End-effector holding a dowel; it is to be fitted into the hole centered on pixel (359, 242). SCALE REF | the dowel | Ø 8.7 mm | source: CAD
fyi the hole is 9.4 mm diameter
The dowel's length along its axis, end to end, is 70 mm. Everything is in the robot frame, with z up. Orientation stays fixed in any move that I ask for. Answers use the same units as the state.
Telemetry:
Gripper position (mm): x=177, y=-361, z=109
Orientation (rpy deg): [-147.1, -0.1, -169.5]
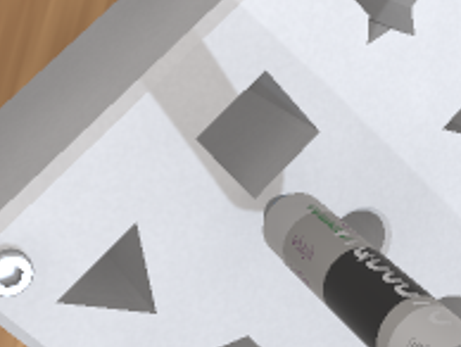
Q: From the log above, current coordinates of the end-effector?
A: x=177, y=-361, z=109
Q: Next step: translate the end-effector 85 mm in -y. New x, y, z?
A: x=177, y=-446, z=109
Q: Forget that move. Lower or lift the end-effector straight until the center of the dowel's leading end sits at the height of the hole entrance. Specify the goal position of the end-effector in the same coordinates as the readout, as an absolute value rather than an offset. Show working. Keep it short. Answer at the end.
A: Now at x=177, y=-361, z=109
Move by x=0, y=0, z=-2
x: 177 + 0 = 177
y: -361 + 0 = -361
z: 109 - 2 = 107
=> x=177, y=-361, z=107
